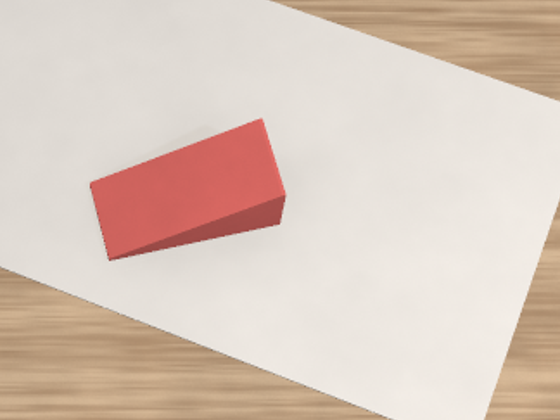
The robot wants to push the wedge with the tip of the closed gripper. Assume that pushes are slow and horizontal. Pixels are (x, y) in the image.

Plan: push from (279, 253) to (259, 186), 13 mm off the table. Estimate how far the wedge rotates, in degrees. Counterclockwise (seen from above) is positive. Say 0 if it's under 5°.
24
